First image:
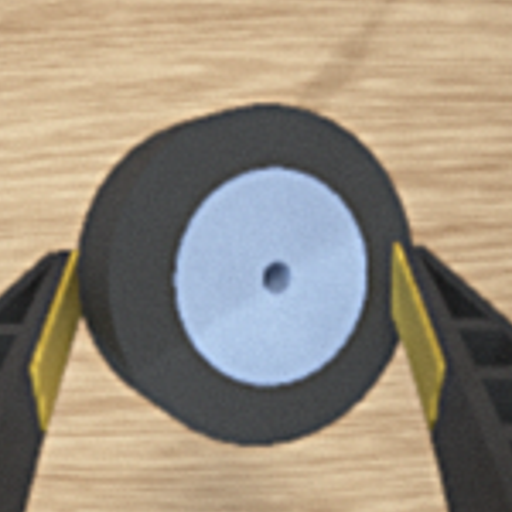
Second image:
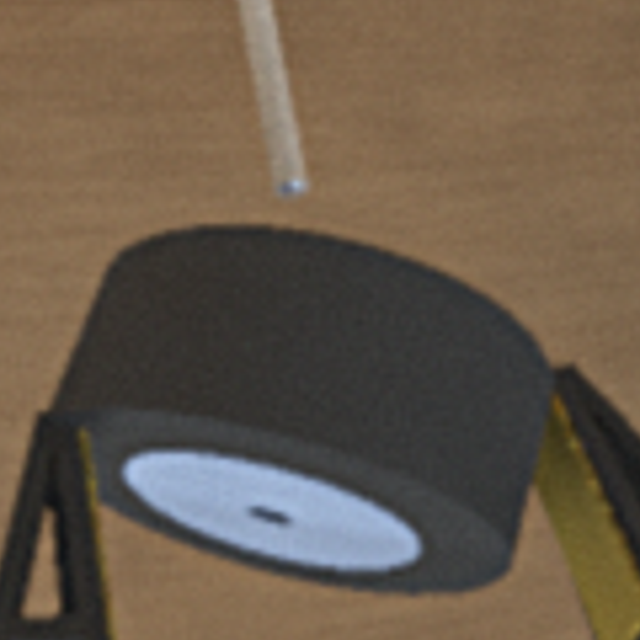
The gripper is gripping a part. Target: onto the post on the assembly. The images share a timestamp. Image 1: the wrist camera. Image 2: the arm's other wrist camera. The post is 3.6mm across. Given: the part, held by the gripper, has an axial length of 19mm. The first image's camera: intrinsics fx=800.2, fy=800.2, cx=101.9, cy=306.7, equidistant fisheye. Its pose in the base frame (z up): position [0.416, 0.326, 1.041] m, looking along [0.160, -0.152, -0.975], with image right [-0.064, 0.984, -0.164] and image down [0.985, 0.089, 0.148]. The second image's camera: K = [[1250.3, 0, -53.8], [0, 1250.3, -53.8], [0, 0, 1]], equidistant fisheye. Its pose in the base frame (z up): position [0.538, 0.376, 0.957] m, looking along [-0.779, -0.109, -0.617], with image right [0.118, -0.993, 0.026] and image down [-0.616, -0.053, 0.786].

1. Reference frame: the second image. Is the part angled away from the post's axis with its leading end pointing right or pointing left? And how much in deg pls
Right, 24°
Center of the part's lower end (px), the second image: (324, 343)
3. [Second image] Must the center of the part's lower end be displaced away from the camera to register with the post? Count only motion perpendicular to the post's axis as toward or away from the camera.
Yes
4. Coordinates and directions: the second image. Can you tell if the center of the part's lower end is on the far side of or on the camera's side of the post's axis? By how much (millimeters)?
Camera's side, 3.8 mm
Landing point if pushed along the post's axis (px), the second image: (295, 178)
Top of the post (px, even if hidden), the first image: (219, 236)
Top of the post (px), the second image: (291, 194)
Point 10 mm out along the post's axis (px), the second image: (306, 278)
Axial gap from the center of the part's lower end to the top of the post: 18.7 mm
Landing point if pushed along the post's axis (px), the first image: (222, 257)
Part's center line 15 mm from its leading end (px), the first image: (264, 275)
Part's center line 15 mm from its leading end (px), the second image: (281, 481)
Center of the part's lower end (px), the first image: (220, 268)
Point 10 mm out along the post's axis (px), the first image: (217, 240)
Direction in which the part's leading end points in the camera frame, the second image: [0.40, -0.73, 0.56]
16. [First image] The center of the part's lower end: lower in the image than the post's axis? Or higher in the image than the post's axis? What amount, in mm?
Lower, 3.8 mm
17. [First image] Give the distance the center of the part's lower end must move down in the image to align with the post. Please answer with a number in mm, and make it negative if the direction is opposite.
-3.8
